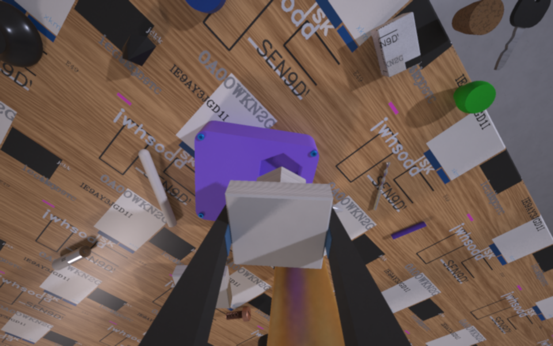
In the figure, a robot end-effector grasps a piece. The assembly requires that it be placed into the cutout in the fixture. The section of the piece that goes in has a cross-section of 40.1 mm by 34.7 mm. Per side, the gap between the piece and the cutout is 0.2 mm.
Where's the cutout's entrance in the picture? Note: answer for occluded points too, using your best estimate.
x=279, y=174
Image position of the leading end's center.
x=281, y=189
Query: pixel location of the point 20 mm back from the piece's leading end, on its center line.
x=279, y=206
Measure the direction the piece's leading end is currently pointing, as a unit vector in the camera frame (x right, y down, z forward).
[0.06, -0.52, 0.85]
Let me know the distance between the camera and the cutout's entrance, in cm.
20.9 cm
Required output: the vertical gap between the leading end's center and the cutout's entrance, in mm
33
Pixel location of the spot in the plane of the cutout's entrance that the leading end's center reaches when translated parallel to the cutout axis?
x=281, y=168
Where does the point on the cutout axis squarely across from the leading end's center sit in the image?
x=279, y=196
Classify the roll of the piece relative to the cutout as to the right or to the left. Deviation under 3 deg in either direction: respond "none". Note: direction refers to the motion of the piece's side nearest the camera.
Left
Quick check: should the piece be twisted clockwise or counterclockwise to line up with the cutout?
clockwise
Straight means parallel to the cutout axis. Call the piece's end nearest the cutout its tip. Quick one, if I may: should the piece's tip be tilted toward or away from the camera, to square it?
Away
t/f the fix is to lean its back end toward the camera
true
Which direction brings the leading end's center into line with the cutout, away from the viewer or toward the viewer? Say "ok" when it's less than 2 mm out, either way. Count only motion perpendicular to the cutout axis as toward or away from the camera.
Away
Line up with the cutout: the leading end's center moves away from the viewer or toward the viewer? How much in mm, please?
6 mm away
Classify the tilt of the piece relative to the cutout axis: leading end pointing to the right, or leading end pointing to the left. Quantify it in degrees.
2 deg right
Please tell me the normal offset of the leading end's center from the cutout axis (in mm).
6
